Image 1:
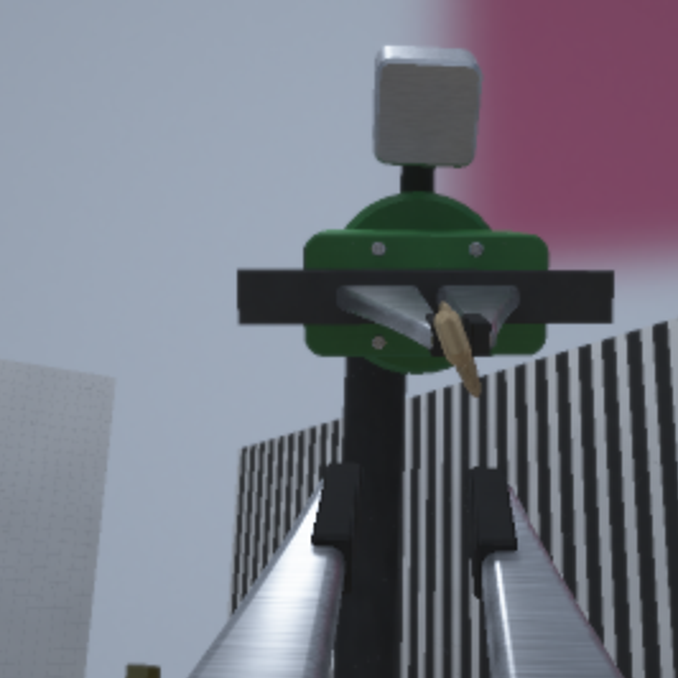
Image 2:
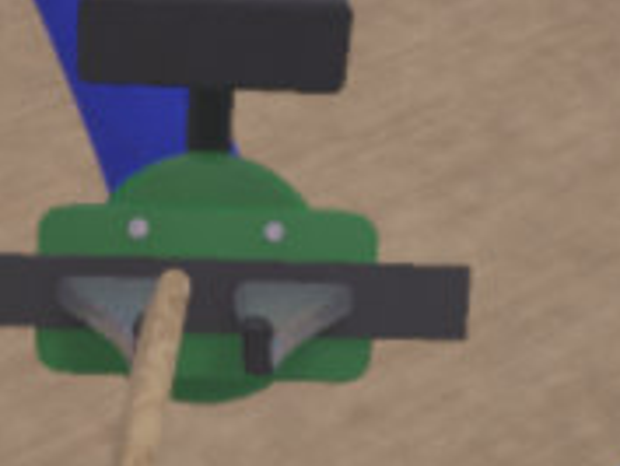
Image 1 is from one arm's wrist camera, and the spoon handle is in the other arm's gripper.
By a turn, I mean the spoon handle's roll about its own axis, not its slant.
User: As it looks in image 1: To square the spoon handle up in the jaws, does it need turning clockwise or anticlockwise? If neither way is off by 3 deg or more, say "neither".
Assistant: Clockwise
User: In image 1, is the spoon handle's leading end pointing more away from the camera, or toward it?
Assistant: Toward
